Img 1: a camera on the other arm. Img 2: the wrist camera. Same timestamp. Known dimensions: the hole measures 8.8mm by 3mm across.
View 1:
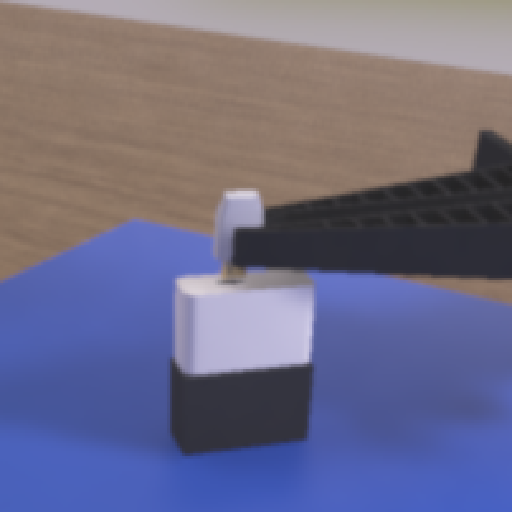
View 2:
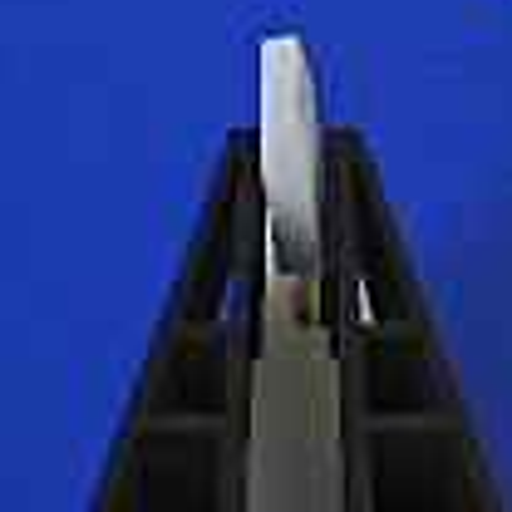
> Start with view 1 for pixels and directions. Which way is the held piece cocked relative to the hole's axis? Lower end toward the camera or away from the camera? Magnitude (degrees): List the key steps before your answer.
If it were straight, the held piece would be seen about 69° from end-on
It's seen about 60° from end-on
Its top leans 69 - 60 = 9° toward the camera, so its lower end points away from the camera
So: away, 9°
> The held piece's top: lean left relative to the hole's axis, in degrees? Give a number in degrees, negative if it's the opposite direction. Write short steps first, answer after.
Lower end at (233, 276)
20 mm back along its center line: (239, 217)
If it were straight, that would be at (235, 212)
The difference has a component of 3.6 px right
At about 3.36 px/mm, that's 3.6 / 3.36 = 1.1 mm
Its top leans asin(1.1 / 20) = 3° that way, so its lower end points left
So: -3
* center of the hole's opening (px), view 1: (230, 282)
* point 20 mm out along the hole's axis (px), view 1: (233, 218)
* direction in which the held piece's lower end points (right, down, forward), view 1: [-0.10, 0.74, 0.67]
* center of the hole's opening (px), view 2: (314, 297)
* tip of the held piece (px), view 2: (308, 284)
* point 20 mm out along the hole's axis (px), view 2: (328, 140)
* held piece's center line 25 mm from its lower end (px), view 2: (282, 84)
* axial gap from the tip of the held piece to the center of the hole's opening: 2.0 mm
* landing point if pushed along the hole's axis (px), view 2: (306, 299)
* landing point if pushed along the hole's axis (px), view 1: (232, 283)
